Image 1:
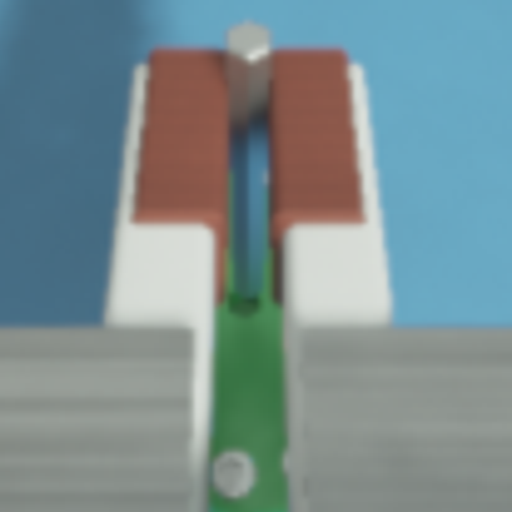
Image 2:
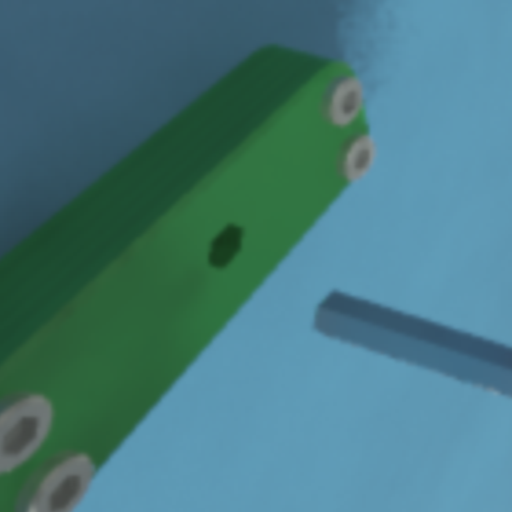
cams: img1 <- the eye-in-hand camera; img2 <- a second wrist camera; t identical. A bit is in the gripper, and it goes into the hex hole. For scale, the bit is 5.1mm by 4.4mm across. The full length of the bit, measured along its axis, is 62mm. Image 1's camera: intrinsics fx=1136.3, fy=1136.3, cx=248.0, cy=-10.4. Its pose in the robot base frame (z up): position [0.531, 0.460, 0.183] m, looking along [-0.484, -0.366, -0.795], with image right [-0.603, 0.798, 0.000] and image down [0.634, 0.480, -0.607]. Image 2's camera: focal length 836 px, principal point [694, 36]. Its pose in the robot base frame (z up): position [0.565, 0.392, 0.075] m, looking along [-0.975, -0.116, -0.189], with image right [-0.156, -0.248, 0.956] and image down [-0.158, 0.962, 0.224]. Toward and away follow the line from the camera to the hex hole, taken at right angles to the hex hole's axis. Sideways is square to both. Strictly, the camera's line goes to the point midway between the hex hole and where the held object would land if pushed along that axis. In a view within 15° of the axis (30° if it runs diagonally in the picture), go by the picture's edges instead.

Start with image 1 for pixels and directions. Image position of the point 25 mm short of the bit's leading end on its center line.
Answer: [248, 204]
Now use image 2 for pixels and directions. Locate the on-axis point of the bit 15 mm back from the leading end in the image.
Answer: [449, 352]
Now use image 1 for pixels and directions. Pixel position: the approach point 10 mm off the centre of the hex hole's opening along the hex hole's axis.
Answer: [244, 276]
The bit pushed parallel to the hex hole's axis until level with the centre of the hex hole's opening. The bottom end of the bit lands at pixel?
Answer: [248, 323]
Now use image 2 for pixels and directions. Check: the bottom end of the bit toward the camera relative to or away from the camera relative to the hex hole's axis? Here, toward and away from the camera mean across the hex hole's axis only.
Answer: toward
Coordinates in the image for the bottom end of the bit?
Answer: [325, 311]
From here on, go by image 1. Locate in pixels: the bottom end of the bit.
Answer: [248, 283]
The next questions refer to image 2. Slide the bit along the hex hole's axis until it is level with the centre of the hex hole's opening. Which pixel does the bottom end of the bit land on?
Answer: [203, 271]
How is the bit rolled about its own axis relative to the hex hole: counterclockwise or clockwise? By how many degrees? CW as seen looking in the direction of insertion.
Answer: Unclear from this view: somewhere between 11 deg clockwise and 21 deg counterclockwise. A closer look or another angle would help.
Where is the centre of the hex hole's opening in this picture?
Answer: [226, 246]
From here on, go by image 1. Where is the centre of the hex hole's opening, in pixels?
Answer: [244, 302]
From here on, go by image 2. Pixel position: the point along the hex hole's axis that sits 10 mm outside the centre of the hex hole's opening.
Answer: [301, 270]
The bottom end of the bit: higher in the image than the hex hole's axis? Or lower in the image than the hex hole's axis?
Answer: lower
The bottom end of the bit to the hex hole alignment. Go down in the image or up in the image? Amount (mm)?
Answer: 3.2 mm up
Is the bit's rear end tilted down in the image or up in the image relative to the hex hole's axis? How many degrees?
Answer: 0 deg
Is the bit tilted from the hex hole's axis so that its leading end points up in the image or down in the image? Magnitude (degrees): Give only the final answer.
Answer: 0 deg
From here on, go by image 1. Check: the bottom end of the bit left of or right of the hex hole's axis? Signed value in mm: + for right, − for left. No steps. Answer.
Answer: 0.6
